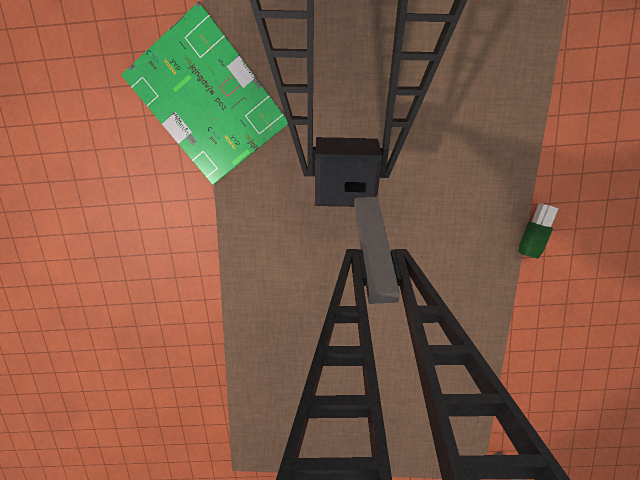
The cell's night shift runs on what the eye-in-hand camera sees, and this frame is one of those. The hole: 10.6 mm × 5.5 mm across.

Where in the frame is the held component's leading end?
(366,201)
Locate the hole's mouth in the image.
(355,187)
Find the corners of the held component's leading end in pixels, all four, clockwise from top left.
(354,197), (378,196), (377,205), (354,207)
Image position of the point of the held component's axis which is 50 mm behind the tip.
(382,291)
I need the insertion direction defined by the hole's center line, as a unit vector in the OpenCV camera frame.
[0.01, -0.60, 0.80]
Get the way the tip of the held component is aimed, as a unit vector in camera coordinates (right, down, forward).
[-0.02, -0.67, 0.74]
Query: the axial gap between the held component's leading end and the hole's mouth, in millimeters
22.9 mm
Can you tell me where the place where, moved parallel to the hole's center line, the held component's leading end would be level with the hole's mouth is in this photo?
(362,177)
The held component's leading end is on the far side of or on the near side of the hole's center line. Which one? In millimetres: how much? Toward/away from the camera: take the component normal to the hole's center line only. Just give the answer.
near side, 4.9 mm
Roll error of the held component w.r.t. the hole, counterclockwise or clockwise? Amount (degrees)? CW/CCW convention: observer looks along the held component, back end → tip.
counterclockwise, 4.0 degrees
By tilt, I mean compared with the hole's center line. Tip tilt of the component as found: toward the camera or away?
As found, the tip is tilted 5.5° toward the camera.
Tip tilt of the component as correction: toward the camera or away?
As correction, the tip should be tilted 5.5° away from the camera.
